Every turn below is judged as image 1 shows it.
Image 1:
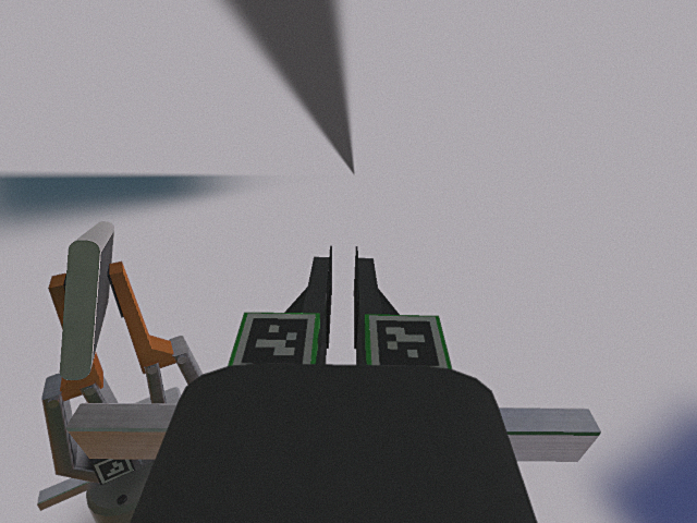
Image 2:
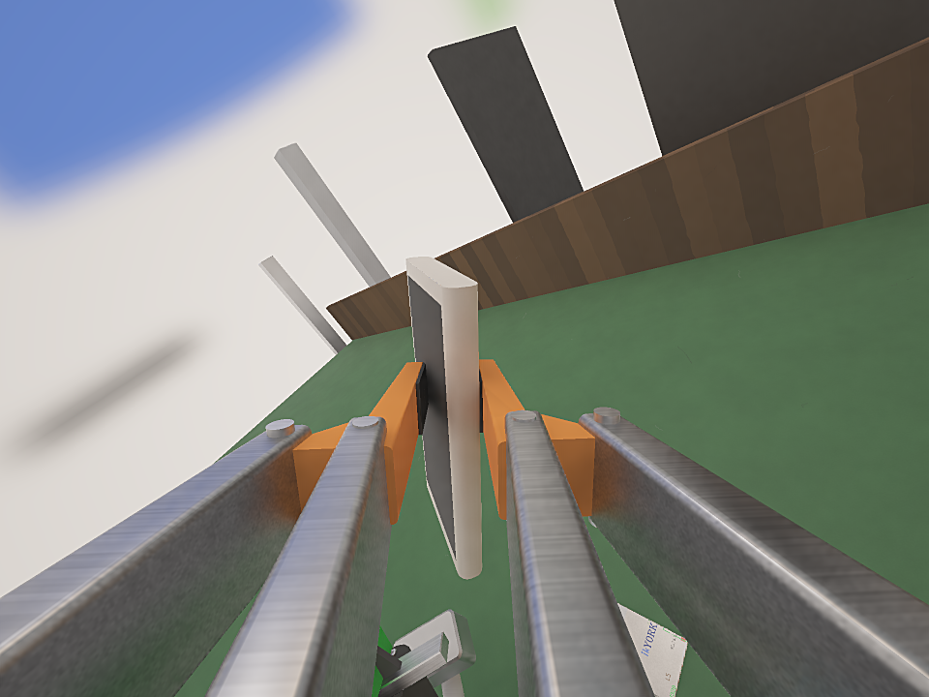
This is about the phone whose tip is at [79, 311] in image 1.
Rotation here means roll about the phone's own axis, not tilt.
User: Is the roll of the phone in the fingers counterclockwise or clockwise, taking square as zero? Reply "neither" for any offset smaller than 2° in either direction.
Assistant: Clockwise
